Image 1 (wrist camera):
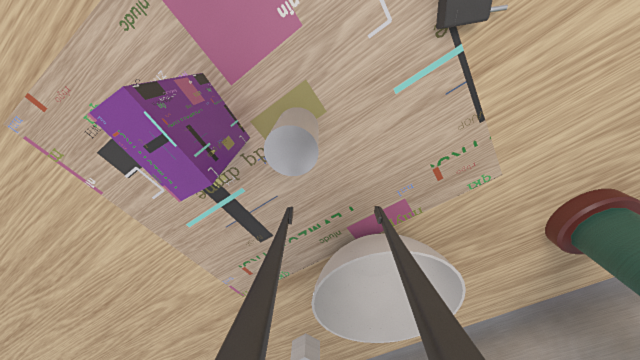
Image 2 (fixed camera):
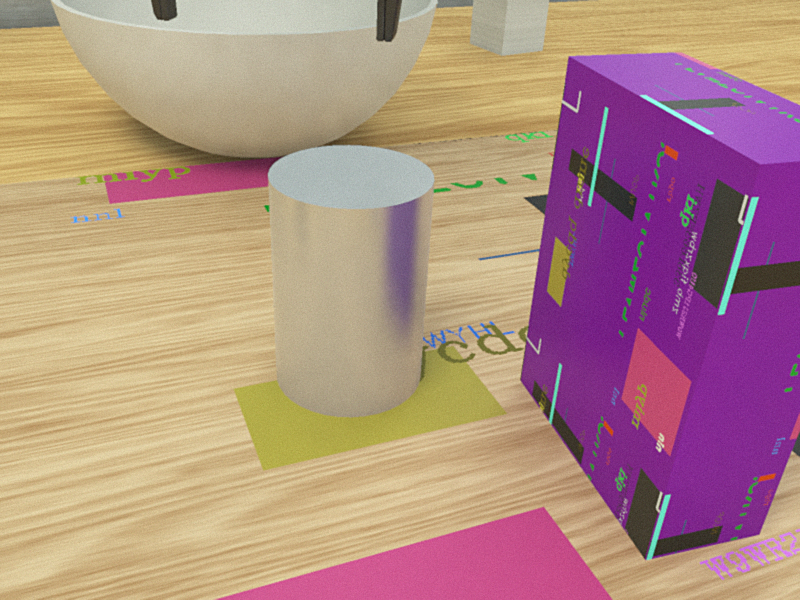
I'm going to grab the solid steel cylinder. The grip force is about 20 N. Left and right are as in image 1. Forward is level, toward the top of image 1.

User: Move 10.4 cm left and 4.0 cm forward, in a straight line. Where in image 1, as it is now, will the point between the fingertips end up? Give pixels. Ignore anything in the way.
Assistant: (176, 160)

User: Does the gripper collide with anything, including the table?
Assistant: Yes.

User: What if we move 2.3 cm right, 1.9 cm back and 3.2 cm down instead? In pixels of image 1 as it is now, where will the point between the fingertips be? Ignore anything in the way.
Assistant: (356, 204)

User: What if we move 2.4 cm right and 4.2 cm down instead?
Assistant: (358, 181)

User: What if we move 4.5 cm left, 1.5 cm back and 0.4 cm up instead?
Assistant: (274, 227)
